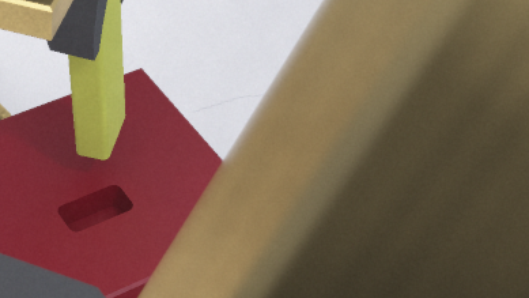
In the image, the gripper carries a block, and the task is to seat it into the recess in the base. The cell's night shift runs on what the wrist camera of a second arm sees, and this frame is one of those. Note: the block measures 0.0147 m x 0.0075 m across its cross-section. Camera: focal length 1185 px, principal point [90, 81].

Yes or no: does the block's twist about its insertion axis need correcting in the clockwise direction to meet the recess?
Yes

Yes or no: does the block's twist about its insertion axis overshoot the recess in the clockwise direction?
No

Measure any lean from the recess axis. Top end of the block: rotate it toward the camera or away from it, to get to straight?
Away

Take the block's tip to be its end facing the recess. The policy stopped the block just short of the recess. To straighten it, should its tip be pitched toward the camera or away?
Its tip should be pitched toward the camera.

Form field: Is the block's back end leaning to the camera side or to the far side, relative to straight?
The back end leans 3° to the camera side.

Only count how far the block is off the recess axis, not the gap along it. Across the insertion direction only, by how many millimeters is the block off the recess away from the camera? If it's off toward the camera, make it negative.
+14.2 mm

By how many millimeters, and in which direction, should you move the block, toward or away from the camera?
14.2 mm toward the camera

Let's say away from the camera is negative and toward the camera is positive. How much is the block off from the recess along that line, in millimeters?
-14.2 mm

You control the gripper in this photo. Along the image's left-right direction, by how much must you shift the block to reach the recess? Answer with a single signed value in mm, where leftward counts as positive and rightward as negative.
+0.8 mm

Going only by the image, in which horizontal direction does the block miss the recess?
Rightward

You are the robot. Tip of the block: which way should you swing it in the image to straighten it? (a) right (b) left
b
